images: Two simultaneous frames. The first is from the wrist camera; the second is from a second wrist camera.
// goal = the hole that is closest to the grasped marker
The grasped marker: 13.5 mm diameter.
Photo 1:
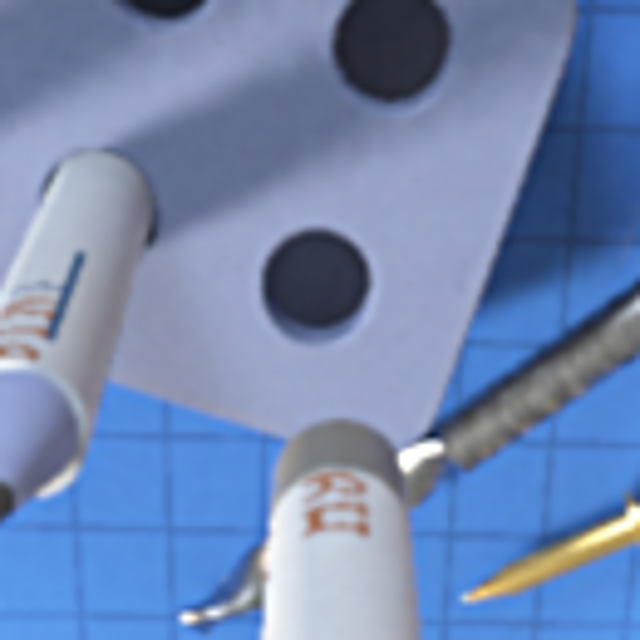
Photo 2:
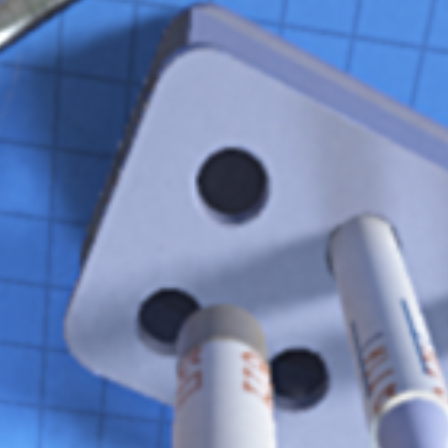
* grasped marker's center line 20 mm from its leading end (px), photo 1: (341, 560)
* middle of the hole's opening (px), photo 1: (318, 288)
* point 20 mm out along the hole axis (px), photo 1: (318, 333)
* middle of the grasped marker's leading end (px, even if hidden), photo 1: (339, 482)
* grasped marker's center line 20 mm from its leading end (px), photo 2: (222, 401)
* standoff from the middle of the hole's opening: 76.3 mm

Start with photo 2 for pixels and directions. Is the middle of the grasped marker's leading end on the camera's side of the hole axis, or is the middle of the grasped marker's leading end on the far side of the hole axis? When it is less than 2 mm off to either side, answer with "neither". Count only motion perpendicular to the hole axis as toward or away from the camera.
neither

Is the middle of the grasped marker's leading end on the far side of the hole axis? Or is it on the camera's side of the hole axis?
far side
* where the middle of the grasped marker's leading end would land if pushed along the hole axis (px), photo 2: (219, 195)

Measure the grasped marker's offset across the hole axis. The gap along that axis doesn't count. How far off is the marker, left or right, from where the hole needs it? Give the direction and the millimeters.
2.4 mm left

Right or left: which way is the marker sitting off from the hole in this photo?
left
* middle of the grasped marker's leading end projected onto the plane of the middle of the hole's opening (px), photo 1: (335, 273)
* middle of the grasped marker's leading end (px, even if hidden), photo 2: (221, 345)
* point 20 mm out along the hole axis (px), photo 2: (232, 219)
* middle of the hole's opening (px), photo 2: (231, 187)

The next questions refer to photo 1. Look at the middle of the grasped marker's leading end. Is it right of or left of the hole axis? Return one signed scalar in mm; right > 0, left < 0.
+2.2

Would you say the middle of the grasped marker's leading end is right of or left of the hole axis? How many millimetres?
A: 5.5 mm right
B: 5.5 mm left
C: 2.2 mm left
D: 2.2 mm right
D
